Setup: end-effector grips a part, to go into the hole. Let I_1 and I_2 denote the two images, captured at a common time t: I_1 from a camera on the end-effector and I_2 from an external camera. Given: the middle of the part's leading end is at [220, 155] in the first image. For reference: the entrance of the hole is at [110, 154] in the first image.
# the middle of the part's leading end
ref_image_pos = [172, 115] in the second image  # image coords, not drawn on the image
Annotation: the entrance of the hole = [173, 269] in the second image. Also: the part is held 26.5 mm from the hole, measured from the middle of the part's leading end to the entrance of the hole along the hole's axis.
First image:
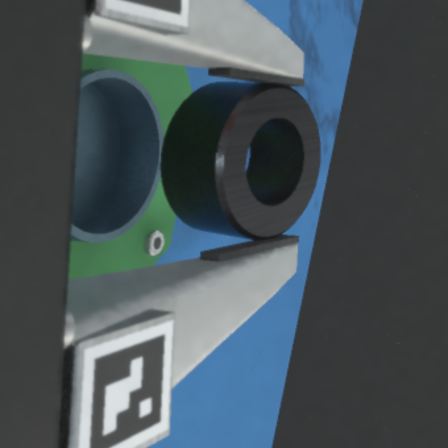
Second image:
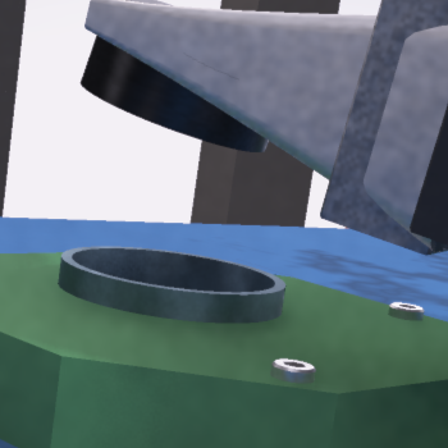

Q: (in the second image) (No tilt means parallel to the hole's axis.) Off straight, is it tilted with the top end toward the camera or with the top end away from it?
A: Top toward
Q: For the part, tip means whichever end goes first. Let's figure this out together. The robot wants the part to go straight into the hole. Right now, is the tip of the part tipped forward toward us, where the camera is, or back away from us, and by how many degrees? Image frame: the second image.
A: Back away from us, 4 degrees.
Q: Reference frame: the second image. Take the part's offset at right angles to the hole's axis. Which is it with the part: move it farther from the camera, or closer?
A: Move it closer to the camera, 2 mm.
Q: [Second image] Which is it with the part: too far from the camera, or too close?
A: Too far from the camera, 2 mm.
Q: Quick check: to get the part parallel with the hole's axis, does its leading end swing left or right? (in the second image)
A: Right
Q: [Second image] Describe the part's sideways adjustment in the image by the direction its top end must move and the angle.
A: Left, 13°
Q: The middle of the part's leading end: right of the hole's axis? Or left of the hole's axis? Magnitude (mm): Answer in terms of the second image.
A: Left, 4 mm
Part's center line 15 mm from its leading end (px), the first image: [271, 161]
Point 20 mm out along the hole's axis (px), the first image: [185, 157]
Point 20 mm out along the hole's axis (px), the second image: [189, 156]
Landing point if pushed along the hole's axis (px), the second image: [152, 264]
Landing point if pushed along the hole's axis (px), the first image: [122, 152]
